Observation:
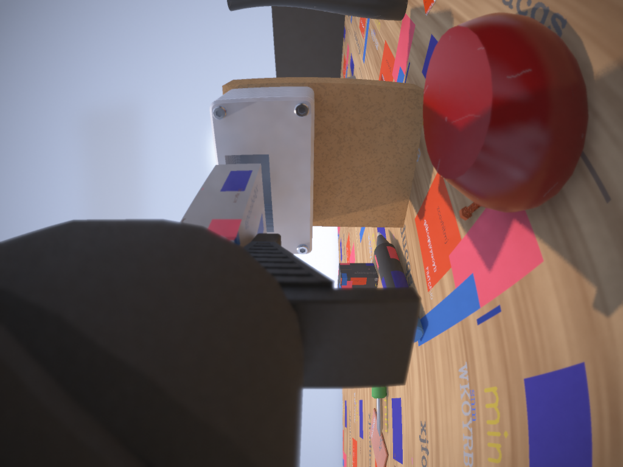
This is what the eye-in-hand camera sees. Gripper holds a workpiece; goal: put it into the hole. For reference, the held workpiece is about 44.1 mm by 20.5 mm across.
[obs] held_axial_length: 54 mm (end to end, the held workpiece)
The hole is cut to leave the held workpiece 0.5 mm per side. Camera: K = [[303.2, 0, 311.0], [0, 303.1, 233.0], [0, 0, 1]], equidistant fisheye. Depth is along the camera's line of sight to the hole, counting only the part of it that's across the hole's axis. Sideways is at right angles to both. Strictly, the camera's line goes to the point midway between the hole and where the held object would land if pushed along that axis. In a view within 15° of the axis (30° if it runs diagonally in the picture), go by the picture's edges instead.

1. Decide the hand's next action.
Shift the workpiece 1.7 mm right. Then push it straight in.
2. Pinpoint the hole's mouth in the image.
(250, 196)
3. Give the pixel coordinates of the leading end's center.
(243, 206)
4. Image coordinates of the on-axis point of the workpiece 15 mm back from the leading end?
(237, 224)
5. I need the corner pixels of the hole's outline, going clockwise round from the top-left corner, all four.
(224, 155), (268, 154), (274, 232), (235, 231)
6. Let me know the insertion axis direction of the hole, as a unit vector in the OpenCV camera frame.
[0.00, -0.59, 0.81]
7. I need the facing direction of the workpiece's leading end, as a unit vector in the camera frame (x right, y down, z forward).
[0.00, -0.59, 0.80]
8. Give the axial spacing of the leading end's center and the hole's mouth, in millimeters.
11.5
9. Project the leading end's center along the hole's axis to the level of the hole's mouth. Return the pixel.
(247, 194)
